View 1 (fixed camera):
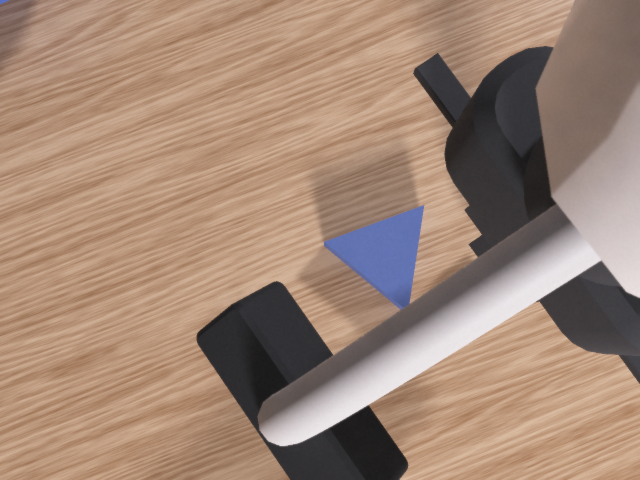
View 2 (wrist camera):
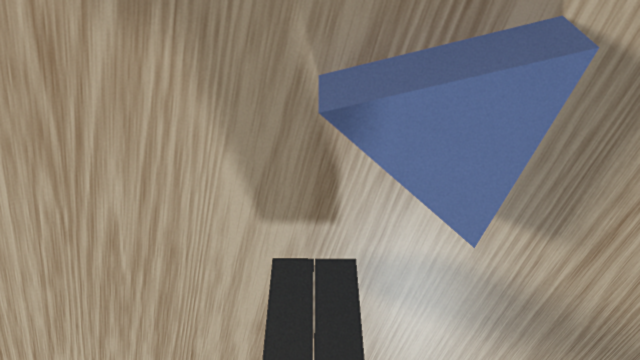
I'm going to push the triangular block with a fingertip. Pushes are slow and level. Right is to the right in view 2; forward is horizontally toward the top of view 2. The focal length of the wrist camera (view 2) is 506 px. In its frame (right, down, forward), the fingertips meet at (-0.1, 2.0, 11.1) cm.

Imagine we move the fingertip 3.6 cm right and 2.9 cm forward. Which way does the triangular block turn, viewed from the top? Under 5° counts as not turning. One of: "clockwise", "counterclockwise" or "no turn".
counterclockwise

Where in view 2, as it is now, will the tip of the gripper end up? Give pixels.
(509, 162)

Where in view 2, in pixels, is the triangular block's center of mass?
(452, 125)

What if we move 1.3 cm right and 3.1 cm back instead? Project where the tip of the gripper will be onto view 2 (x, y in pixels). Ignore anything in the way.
(364, 356)
